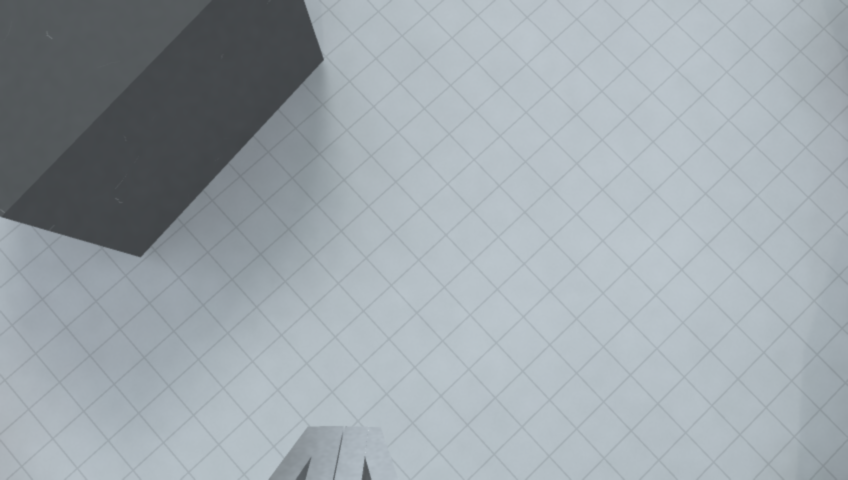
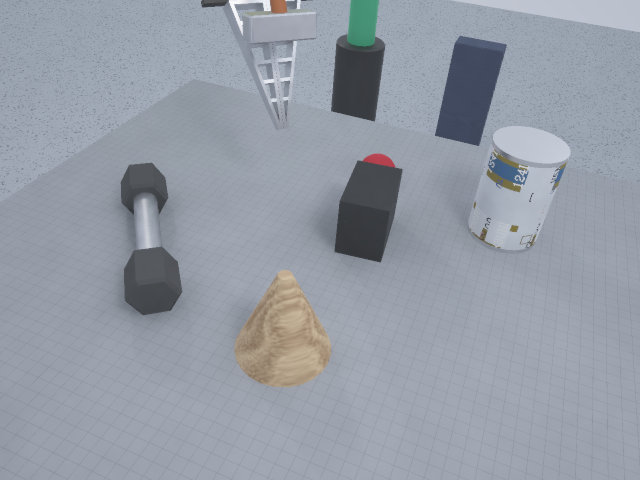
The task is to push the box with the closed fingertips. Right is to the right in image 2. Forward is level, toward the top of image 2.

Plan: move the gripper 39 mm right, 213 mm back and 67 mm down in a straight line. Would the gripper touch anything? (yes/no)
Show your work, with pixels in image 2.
Path of the gripper's tip: [282, 129] to [314, 329]
Height above the table: 92 mm to 25 mm
After 199 mm, a finger hits the cone at [307, 303].
Answer: yes
